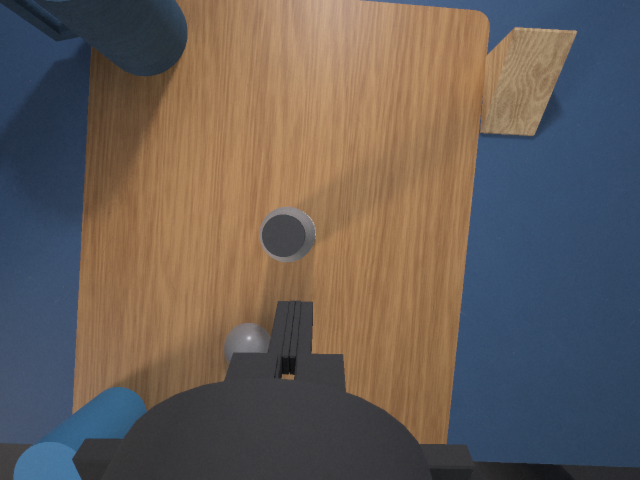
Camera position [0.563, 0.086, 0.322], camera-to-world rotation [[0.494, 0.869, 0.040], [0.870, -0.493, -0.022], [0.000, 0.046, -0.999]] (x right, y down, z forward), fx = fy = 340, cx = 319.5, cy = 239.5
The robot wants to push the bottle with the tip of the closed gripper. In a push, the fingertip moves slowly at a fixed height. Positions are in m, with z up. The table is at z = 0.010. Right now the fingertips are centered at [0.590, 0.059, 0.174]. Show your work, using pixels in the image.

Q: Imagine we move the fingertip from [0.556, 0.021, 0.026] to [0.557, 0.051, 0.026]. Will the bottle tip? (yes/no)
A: Center of mass: [289, 233]
Path: [250, 254] to [281, 238]
The push is 0.016 m up, and the edge of the base is 0.020 m past the center of mass.
Tipping takes table friction over about 1.2, and most tables have less.
Answer: no
